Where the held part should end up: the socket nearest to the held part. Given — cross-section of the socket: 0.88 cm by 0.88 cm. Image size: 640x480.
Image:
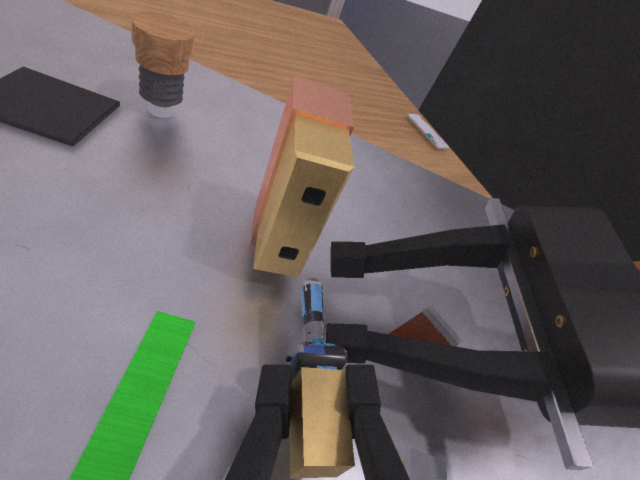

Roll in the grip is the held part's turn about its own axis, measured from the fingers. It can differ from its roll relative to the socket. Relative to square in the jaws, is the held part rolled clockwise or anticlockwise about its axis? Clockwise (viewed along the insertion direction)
clockwise
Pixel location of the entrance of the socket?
(288, 253)
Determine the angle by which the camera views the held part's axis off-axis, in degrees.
54.1
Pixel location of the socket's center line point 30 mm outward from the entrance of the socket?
(286, 306)
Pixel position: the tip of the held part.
(311, 280)
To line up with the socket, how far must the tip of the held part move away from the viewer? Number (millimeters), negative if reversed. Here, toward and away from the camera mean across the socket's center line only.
-3.0
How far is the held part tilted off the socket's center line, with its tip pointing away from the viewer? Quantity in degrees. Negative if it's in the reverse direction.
-0.4
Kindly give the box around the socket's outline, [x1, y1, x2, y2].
[277, 245, 300, 260]
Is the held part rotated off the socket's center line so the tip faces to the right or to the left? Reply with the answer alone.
left
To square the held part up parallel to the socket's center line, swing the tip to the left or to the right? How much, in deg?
1.7 deg right
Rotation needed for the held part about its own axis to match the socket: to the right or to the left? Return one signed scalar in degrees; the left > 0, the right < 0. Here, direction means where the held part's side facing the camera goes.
-2.4
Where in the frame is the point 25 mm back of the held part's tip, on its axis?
(313, 329)
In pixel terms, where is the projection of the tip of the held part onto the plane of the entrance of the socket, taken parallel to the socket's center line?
(311, 257)
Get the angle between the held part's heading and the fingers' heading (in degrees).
21.6
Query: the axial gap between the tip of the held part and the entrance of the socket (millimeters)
13.7
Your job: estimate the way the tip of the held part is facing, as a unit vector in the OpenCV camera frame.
[-0.06, -0.74, 0.67]
